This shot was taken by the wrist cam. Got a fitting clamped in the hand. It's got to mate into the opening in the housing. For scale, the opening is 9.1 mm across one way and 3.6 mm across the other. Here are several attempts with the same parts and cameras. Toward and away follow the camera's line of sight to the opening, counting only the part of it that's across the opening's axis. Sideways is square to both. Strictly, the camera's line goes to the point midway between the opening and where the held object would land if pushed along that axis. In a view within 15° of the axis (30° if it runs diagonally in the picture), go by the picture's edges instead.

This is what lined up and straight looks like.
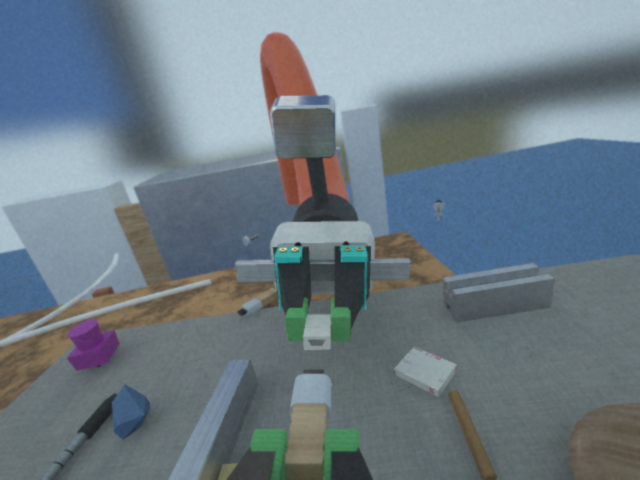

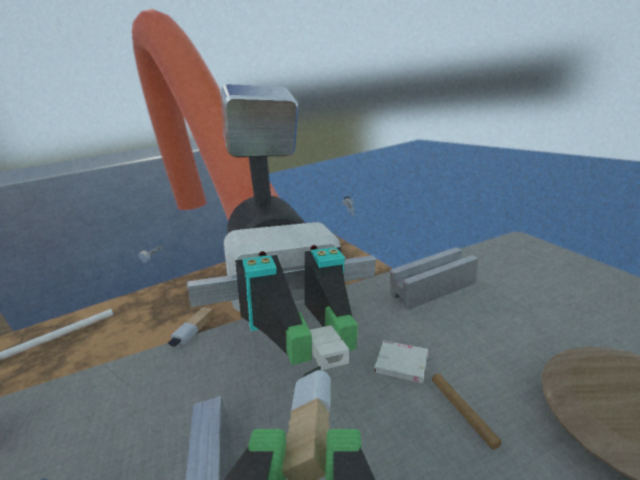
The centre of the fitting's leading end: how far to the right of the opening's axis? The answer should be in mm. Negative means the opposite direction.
-10.7
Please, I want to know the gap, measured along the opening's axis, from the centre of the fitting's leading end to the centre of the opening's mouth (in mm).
3.6

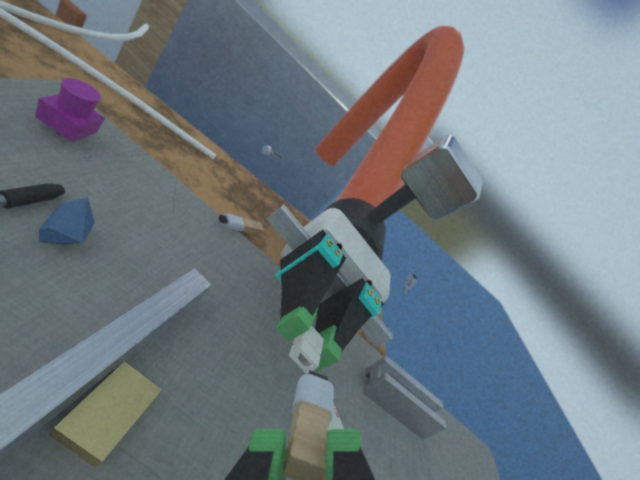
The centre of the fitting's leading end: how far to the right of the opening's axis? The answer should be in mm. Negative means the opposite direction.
7.6
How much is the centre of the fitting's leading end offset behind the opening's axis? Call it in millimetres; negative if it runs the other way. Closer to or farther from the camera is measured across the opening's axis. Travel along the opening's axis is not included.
-7.2
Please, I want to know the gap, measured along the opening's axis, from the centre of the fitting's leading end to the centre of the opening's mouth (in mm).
15.7

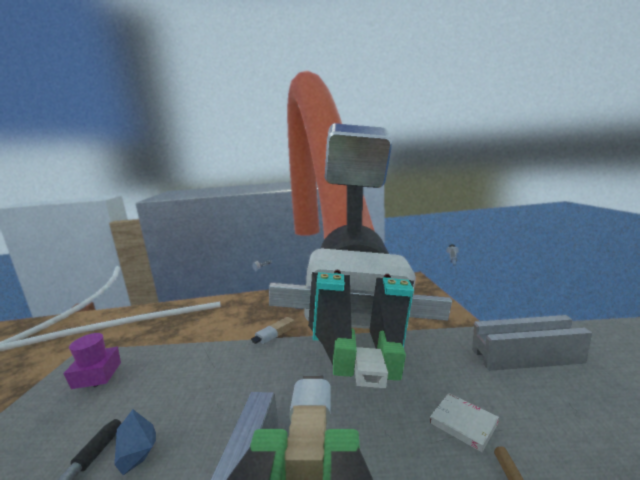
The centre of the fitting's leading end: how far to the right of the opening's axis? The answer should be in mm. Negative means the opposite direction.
-25.9
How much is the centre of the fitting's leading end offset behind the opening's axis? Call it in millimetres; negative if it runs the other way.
-5.5
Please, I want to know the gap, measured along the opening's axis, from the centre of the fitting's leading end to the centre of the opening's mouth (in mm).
6.3

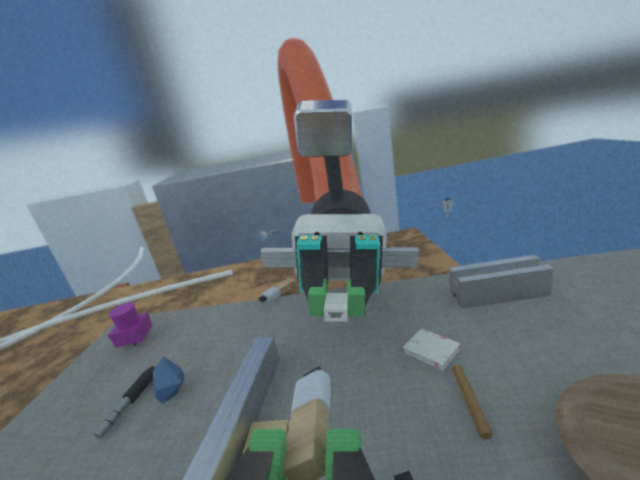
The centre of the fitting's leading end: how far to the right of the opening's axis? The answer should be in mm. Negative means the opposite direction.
-7.7
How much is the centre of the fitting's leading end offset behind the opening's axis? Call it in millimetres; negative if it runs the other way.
2.0
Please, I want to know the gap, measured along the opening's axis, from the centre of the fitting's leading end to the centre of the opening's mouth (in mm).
49.2

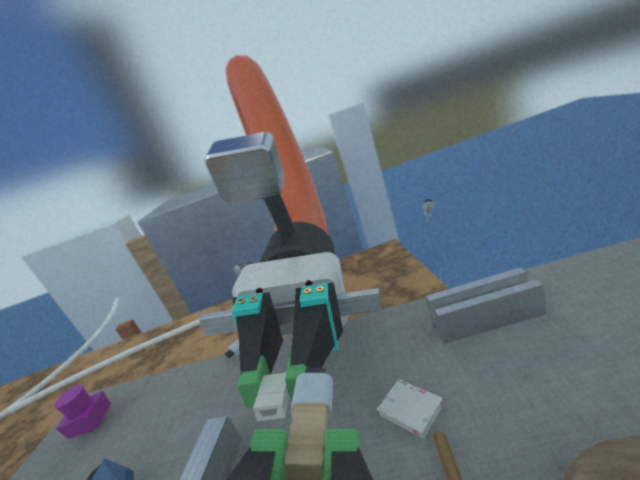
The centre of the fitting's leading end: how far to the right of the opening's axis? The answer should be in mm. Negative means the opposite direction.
16.9
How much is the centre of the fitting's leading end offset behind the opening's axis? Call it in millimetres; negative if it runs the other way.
-28.3
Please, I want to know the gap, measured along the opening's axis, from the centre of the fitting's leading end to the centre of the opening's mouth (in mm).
2.3

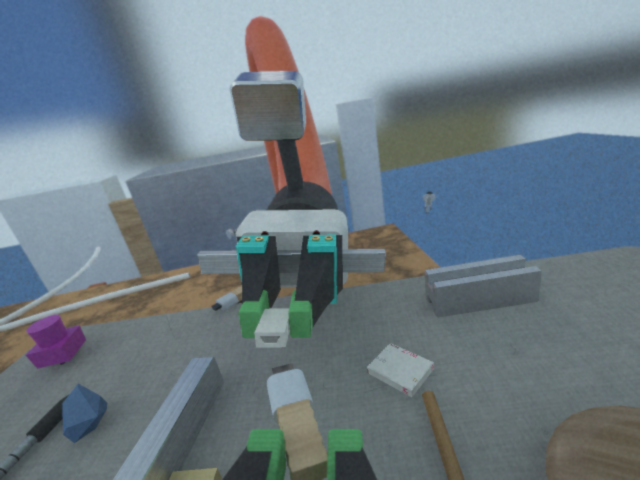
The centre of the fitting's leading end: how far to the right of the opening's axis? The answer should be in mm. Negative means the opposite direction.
8.5
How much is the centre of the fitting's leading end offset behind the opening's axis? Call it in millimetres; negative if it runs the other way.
4.2
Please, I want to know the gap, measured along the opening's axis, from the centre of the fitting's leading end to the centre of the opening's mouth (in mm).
11.2

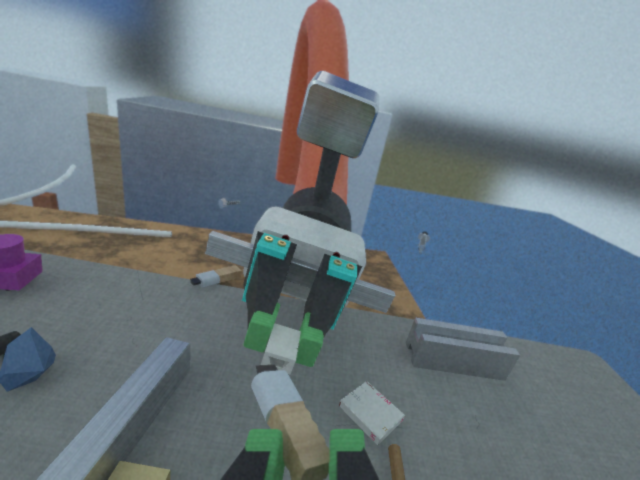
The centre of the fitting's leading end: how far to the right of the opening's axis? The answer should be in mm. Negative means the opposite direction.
-5.0
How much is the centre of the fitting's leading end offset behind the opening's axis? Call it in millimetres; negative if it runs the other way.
-0.3
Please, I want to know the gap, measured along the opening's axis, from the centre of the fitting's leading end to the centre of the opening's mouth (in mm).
5.4
